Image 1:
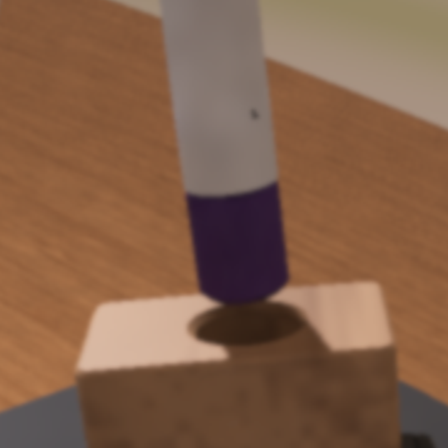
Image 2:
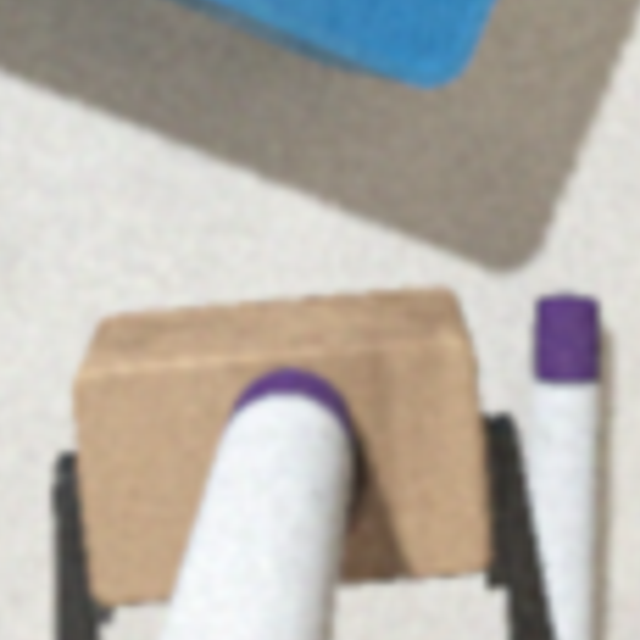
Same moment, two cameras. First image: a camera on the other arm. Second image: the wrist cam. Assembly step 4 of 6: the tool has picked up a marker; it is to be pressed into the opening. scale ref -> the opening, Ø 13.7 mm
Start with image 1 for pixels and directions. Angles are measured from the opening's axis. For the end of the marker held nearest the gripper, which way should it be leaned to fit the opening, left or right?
right
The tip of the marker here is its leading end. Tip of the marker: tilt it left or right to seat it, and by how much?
Left by 2.2°
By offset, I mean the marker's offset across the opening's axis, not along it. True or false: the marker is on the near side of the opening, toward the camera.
False
